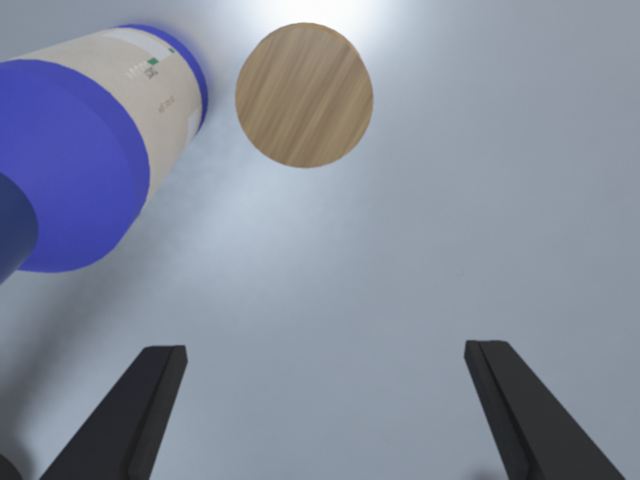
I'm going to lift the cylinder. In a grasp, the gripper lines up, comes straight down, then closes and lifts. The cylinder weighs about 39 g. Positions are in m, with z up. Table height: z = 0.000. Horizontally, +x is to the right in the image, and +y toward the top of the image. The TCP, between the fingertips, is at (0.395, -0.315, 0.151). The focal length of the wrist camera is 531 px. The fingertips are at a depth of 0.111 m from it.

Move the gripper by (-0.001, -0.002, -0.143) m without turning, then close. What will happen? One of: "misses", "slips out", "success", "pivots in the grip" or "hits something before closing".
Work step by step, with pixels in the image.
Open fingertips: (256, 150) and (385, 147)
Their height above the table: 0.009 m
Way in: clear.
The fingers overlap it by 0.019 m from their tips.
They meet a corner or a slope.
That's too steep for friction to hold.
Answer: slips out

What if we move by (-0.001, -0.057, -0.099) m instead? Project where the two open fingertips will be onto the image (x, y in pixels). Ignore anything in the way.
(250, 306) and (387, 304)

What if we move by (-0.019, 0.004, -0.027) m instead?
(134, 268) and (364, 264)

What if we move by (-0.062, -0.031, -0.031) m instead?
(7, 368) and (208, 364)

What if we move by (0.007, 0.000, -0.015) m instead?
(230, 310) and (477, 306)
